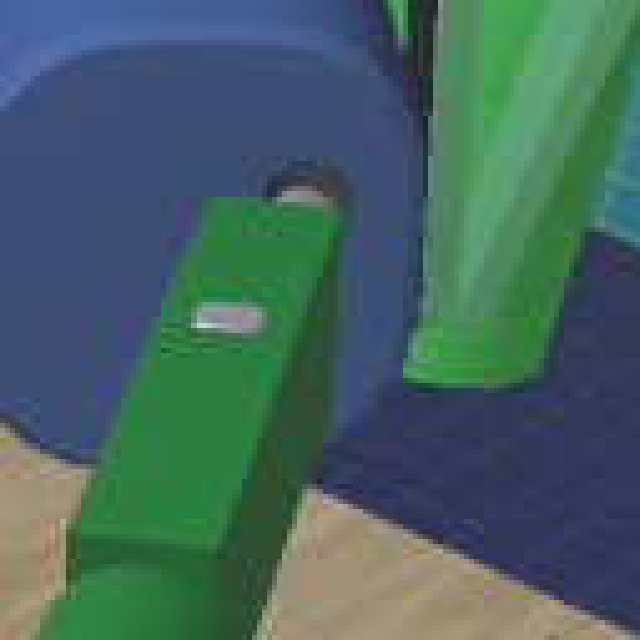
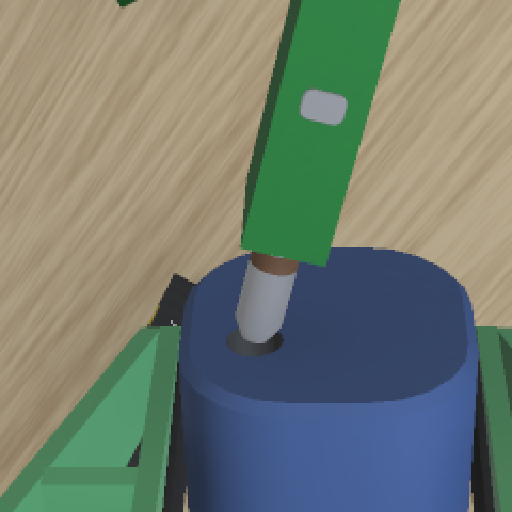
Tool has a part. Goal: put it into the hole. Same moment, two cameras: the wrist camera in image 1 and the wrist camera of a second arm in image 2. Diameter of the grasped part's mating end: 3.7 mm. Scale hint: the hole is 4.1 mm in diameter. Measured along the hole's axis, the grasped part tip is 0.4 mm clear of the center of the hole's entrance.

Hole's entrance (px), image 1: (307, 204)
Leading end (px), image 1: (307, 209)
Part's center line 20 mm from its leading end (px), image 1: (233, 404)
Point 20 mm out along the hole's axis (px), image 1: (341, 398)
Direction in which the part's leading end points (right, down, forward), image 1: [0.24, -0.61, 0.76]
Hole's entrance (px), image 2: (254, 340)
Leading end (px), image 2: (254, 335)
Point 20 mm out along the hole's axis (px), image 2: (247, 103)
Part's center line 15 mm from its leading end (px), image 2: (299, 165)
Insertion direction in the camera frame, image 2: [0.00, 0.82, 0.57]
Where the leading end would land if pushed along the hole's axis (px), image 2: (254, 339)
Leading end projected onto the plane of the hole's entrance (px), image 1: (307, 206)

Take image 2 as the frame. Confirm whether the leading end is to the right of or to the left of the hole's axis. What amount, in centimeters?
0.00 cm

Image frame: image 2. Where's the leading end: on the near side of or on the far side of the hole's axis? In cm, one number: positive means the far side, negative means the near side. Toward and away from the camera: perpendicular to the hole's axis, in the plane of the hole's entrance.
0.01

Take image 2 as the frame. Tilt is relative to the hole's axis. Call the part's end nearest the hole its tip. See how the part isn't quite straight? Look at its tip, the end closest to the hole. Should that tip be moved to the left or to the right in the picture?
Right

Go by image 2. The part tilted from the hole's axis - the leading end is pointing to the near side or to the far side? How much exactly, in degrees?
0°

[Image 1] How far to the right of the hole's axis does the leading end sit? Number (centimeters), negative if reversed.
0.00
